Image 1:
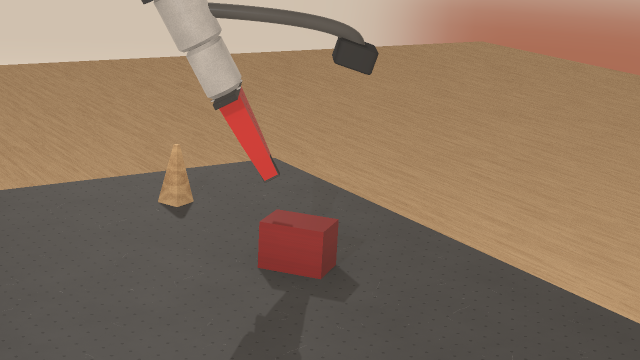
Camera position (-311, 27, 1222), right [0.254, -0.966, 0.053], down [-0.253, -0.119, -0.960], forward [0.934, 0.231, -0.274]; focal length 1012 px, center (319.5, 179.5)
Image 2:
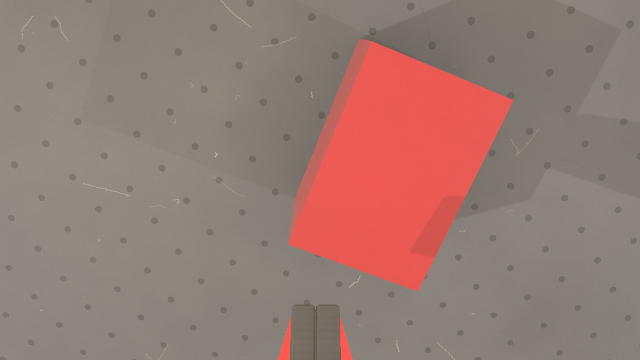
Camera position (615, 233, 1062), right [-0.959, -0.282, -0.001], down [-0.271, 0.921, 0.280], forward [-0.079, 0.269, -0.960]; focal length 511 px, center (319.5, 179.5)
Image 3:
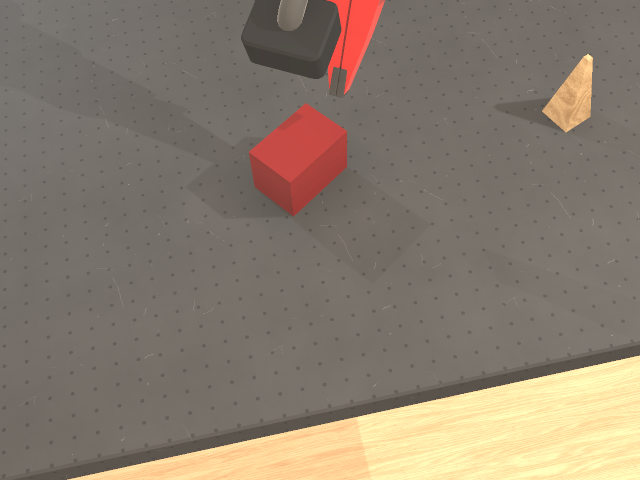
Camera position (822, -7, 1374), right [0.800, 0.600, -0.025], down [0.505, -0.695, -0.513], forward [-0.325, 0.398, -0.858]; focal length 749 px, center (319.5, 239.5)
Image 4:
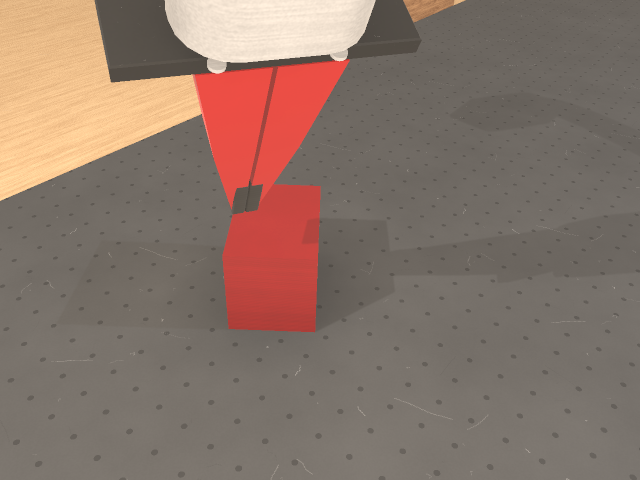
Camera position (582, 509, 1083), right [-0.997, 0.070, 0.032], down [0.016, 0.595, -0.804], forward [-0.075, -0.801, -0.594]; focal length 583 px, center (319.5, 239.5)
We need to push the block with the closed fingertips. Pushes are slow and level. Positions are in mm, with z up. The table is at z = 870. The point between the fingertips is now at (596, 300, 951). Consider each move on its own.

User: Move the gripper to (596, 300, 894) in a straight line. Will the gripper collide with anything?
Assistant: Yes

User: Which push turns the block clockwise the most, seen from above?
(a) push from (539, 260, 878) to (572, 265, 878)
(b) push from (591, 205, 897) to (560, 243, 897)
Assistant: (b)

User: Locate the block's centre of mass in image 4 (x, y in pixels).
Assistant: (276, 254)
